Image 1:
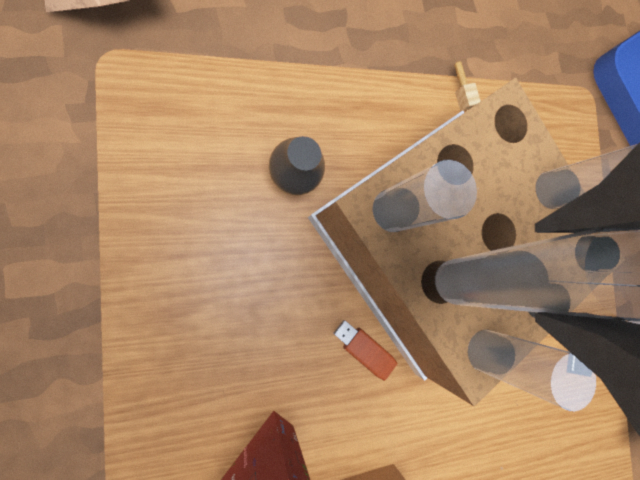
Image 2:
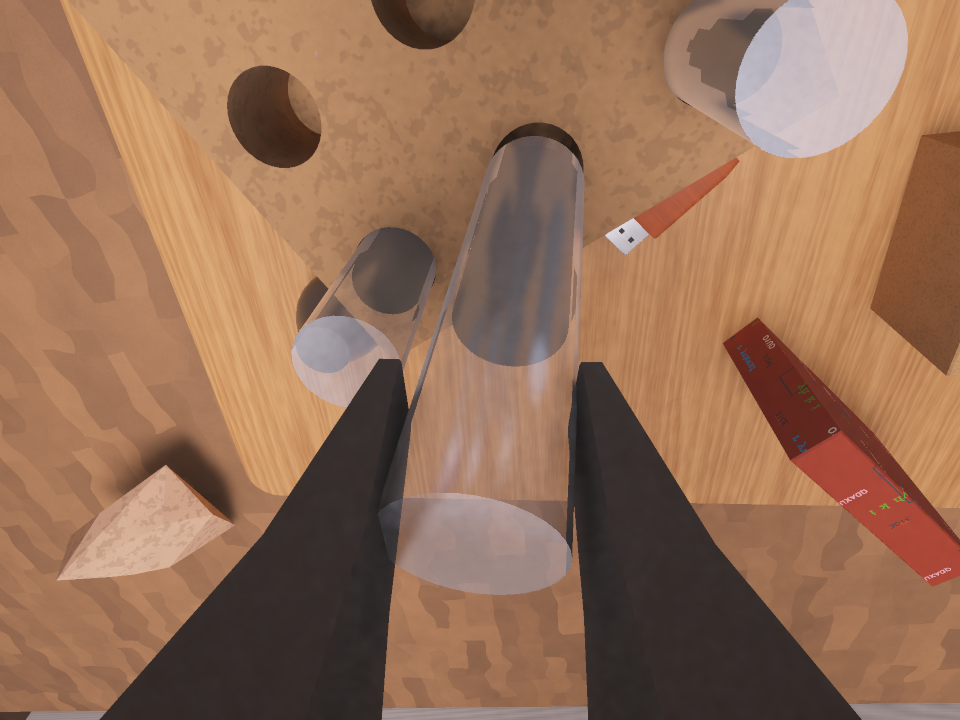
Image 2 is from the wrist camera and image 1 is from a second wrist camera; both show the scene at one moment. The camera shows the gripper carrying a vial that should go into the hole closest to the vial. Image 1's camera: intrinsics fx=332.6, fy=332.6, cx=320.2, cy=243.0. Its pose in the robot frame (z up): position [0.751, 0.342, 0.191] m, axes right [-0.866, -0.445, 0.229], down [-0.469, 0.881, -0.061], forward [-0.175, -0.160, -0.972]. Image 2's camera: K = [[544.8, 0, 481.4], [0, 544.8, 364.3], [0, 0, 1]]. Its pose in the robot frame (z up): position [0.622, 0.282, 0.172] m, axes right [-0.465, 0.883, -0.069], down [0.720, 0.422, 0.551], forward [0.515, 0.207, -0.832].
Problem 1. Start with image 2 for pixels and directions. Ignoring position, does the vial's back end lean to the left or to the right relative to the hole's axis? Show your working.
Tip at x=534, y=184
50 mm back along its center line: x=510, y=317
If it were straight, that would be at x=537, y=270
The difference has a component of 24.6 px to the left
At about 6.05 px/mm, that's 24.6 / 6.05 = 4.1 mm
Its back end leans asin(4.1 / 50) = 5° that way, so its tip points to the right
=> Left

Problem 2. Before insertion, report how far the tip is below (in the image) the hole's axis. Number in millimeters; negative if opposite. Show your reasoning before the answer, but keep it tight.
Tip at x=534, y=184, hole at x=536, y=172
Gap along the axis ≈ 13.4 mm
Pushed straight in, it lands at x=533, y=169
Its miss has a component of 2.6 px toward the top of the picture
Scale that way ≈ 4.01 px/mm
Offset = 2.6 / 4.01 = 0.6 mm
=> -0.6

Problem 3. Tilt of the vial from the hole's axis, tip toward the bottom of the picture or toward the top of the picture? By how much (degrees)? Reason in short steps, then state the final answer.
Tip at x=534, y=184
50 mm back along its center line: x=510, y=317
If it were straight, that would be at x=537, y=270
The difference has a component of 50.5 px toward the bottom of the picture
At about 5.47 px/mm, that's 50.5 / 5.47 = 9.2 mm
Its back end leans asin(9.2 / 50) = 11° that way, so its tip points toward the top of the picture
=> 11 degrees up
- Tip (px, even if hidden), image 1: x=456, y=281
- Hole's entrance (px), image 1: x=440, y=282
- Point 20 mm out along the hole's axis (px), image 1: x=464, y=284
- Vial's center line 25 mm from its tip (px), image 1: x=482, y=280
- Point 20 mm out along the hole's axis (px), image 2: x=537, y=195
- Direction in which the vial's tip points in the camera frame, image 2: [0.15, -0.69, 0.71]
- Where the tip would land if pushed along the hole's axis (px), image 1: x=441, y=280
